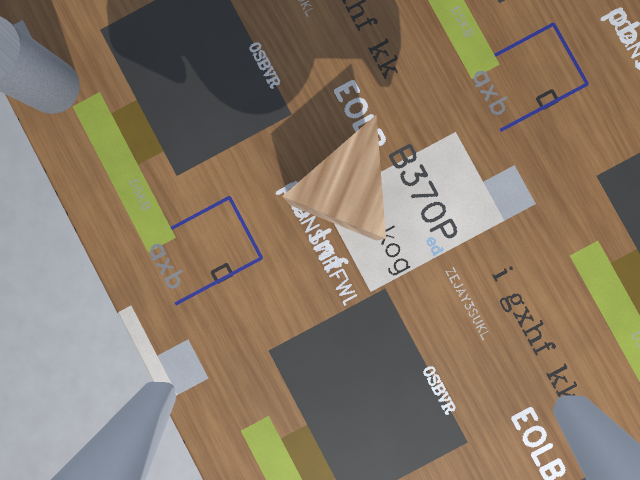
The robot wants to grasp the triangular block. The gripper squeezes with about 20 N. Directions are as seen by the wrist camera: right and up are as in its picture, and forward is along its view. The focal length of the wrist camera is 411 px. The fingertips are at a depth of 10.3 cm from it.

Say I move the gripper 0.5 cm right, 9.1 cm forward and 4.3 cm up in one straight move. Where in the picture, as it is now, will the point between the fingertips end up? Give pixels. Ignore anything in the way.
(353, 232)

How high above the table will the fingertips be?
3.3 cm

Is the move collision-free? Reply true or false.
true
